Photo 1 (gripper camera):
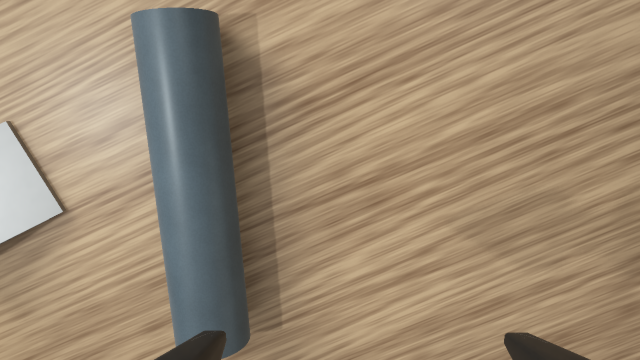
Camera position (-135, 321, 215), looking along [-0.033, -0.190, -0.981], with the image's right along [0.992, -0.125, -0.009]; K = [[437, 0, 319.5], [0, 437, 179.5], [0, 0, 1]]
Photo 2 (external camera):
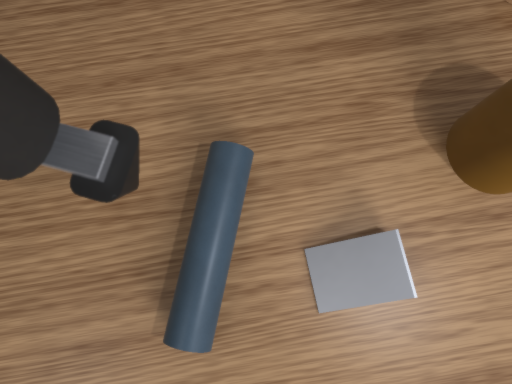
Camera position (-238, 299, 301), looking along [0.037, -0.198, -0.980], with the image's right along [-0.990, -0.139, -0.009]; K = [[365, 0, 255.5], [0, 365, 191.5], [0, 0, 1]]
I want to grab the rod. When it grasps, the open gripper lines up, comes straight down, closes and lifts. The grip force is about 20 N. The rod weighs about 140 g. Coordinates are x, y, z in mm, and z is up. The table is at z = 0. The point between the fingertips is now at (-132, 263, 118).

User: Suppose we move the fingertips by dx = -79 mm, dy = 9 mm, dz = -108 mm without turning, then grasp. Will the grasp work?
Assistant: Yes.

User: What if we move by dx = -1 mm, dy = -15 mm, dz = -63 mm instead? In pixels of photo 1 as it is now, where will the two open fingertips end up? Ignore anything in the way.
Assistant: (264, 283) and (436, 284)

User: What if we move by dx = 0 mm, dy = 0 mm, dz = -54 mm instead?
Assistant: (259, 255) and (443, 256)

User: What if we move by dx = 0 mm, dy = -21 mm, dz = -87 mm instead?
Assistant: (276, 274) and (427, 275)
